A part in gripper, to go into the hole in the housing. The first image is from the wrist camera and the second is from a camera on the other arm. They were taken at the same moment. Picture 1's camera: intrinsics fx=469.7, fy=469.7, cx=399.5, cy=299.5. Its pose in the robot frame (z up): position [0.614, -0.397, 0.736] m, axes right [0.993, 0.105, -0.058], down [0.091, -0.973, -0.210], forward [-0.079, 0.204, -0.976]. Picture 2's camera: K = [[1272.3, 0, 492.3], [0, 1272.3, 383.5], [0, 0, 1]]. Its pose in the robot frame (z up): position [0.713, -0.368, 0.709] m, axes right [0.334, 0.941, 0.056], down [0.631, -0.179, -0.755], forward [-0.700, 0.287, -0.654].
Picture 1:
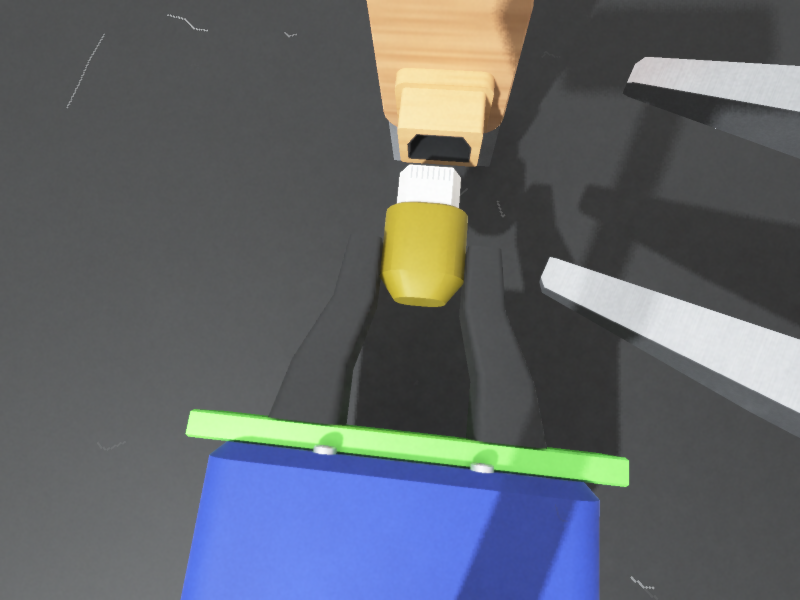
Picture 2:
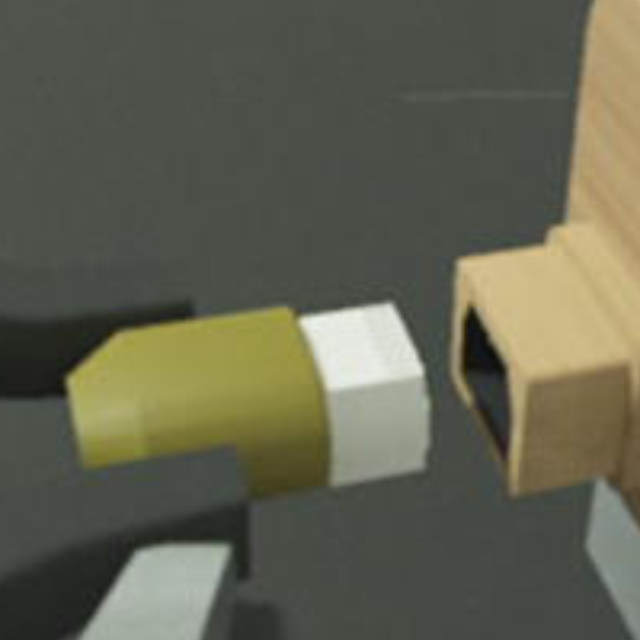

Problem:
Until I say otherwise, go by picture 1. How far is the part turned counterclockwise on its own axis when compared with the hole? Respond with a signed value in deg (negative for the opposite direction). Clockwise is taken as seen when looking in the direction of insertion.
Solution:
-2.2

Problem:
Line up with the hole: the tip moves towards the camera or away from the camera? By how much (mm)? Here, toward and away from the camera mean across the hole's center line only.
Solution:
0 mm

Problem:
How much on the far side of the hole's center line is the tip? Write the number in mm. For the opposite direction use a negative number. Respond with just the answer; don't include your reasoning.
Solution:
0

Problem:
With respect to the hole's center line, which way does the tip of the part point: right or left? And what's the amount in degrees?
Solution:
left, 0.7 deg

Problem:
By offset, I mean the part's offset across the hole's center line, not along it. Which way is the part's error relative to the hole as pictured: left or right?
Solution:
Left

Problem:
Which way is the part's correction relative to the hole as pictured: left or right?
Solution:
Right
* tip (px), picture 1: [430, 176]
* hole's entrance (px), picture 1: [439, 148]
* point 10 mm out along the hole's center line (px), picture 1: [435, 181]
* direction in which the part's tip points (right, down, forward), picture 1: [0.09, -0.97, 0.23]
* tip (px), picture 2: [405, 378]
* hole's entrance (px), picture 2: [486, 377]
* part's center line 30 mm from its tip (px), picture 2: [133, 426]
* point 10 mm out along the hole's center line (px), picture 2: [401, 392]
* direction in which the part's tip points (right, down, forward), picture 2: [0.93, -0.17, 0.31]
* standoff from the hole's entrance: 9 mm
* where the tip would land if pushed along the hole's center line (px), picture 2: [481, 364]
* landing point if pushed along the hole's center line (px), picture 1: [433, 147]

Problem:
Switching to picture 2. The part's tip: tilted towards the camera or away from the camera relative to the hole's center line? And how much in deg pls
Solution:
away, 1.5 deg
